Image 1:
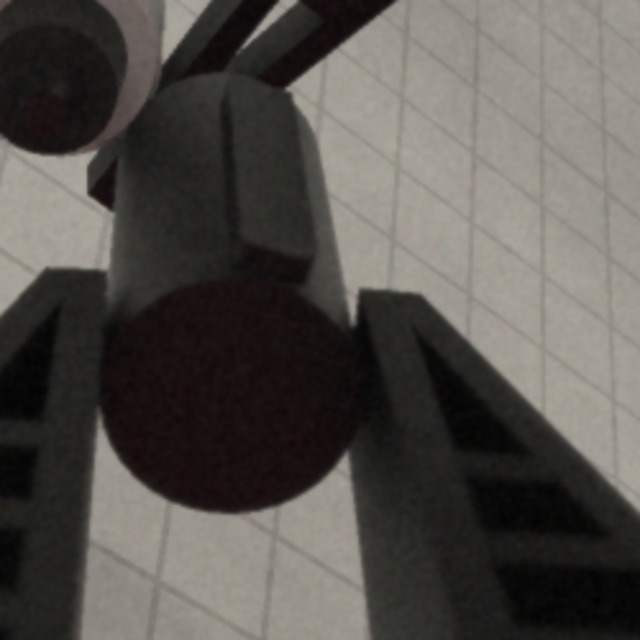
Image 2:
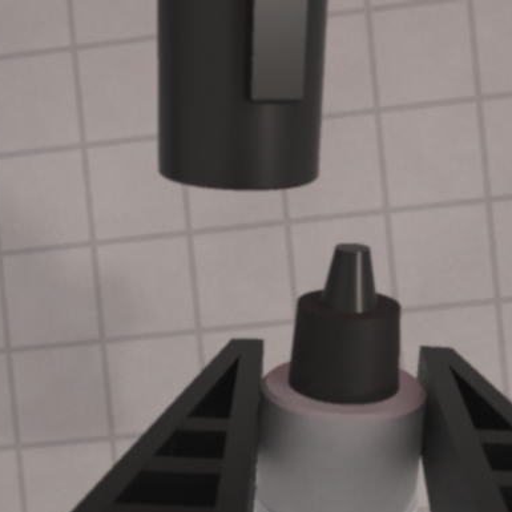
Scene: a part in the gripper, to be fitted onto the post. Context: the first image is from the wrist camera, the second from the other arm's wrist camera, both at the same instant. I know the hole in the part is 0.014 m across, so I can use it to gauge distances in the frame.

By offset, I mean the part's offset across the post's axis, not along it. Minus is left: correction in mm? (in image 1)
-15 mm
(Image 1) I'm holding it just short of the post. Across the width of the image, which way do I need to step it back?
To the left.
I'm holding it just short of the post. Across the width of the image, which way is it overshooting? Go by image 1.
To the right.
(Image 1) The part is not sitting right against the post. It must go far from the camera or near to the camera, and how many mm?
Near to the camera, by 1 mm.
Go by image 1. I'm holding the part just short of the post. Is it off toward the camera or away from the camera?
It's off away from the camera.
